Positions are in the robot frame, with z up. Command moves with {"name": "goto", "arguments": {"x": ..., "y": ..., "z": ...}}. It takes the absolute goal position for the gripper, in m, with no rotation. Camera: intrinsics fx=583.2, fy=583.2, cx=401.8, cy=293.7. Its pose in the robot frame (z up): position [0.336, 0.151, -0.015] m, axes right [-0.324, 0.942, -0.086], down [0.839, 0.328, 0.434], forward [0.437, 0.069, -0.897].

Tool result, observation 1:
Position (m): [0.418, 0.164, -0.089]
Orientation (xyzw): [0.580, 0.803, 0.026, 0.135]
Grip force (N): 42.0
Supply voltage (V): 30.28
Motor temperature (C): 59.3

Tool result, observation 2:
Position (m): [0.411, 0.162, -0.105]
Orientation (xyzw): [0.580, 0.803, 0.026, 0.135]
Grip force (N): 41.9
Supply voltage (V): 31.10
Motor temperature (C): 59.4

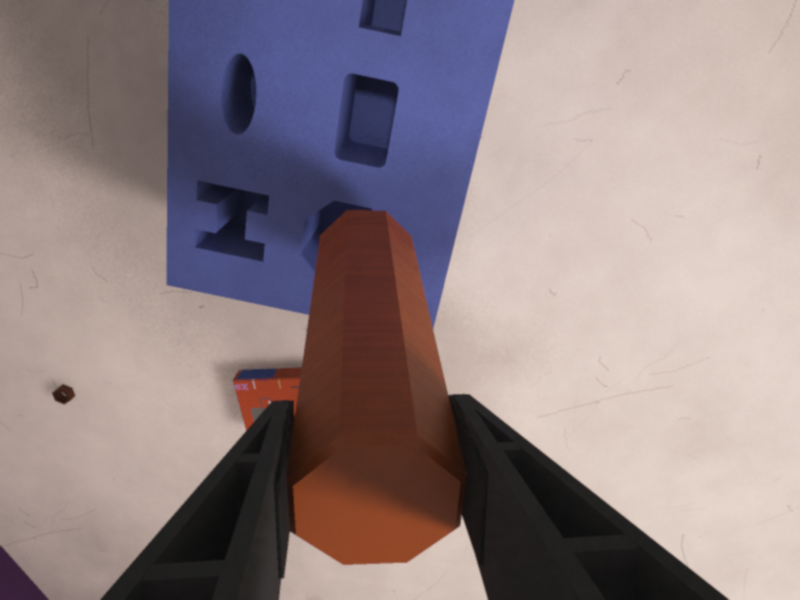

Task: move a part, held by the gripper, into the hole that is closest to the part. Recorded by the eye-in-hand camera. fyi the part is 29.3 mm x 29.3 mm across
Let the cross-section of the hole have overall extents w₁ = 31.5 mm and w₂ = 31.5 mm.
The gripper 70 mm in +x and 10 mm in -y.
{"name": "goto", "arguments": {"x": 0.481, "y": 0.152, "z": -0.105}}

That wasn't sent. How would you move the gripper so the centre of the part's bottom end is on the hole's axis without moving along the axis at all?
{"name": "goto", "arguments": {"x": 0.418, "y": 0.155, "z": -0.105}}

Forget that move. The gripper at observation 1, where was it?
[0.418, 0.164, -0.089]

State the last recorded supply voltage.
31.10 V
